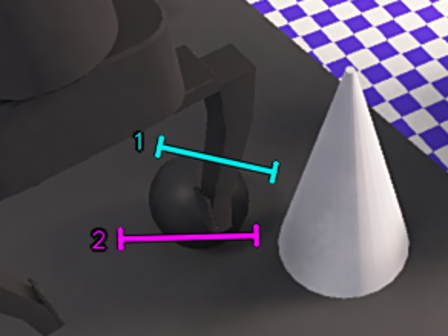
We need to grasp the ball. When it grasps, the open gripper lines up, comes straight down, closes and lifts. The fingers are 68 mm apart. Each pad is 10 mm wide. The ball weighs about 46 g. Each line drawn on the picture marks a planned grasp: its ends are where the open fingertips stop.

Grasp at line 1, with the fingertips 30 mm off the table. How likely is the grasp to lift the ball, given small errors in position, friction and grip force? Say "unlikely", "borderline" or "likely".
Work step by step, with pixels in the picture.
Open fingertips: (159, 146) and (274, 172)
Way in: clear.
The fingers overlap it by 10 mm from their tips.
They only catch its edge, so the first finger pushes it aside.
Answer: unlikely
